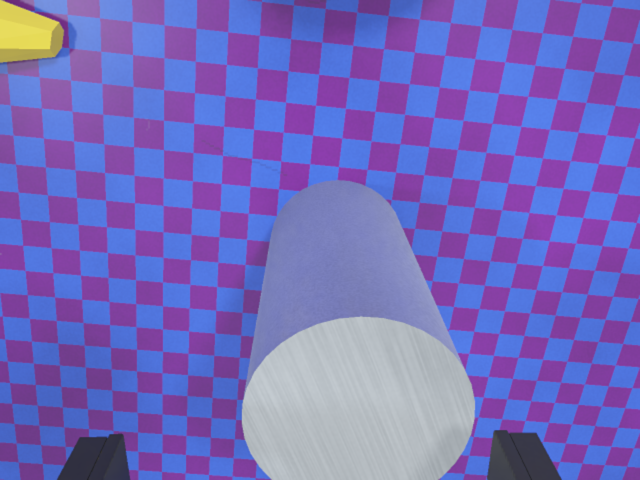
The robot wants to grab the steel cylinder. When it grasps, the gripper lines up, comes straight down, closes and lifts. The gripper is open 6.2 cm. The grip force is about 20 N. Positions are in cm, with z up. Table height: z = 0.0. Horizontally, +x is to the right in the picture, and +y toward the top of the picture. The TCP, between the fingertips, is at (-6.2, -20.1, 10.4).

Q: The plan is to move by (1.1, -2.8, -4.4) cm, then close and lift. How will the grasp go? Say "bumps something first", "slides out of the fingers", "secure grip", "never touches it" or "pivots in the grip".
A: slides out of the fingers
